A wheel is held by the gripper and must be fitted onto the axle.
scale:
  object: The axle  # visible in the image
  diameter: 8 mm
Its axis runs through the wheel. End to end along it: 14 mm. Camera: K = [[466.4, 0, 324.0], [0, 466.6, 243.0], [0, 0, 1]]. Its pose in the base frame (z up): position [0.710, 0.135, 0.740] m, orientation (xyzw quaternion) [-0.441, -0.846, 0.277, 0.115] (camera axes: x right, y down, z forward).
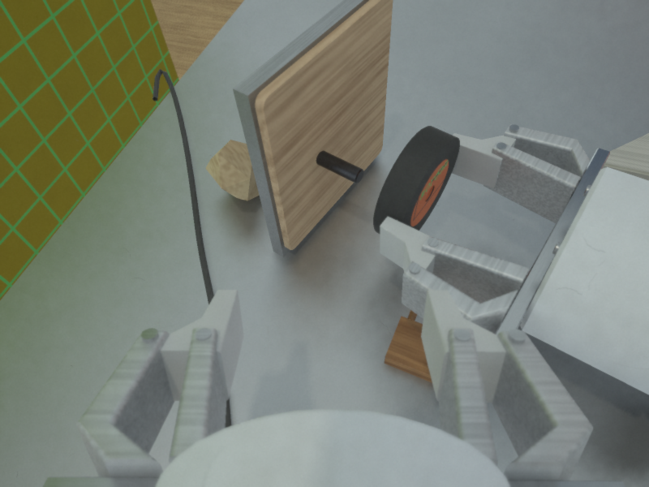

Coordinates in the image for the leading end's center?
(403, 180)

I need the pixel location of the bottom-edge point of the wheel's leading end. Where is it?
(376, 232)

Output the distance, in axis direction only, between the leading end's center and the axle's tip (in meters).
0.0214 m

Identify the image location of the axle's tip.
(360, 176)

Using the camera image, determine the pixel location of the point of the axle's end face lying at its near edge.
(357, 175)

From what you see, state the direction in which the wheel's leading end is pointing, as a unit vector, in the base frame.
[0.00, -1.00, 0.04]

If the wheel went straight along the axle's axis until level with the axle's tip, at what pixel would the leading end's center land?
(366, 163)

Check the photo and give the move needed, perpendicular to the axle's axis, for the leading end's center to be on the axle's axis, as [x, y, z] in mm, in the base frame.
[6.0, 0.0, -4.4]

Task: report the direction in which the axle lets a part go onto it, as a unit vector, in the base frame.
[0.00, -1.00, 0.00]

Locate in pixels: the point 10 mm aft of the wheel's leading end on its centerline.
(421, 189)

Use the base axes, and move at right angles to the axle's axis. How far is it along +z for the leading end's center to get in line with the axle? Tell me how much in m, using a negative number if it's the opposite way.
-0.0044

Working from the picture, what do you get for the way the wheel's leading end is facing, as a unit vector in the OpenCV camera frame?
[-0.81, -0.48, 0.34]

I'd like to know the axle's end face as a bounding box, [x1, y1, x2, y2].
[356, 170, 363, 182]

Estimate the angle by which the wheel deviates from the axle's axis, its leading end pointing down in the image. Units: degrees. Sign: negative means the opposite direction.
-1

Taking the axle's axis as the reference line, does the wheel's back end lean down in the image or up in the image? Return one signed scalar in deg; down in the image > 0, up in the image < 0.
1

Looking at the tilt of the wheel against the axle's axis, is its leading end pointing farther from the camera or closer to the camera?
closer

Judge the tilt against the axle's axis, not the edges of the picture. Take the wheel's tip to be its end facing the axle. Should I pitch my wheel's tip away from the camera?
Yes.
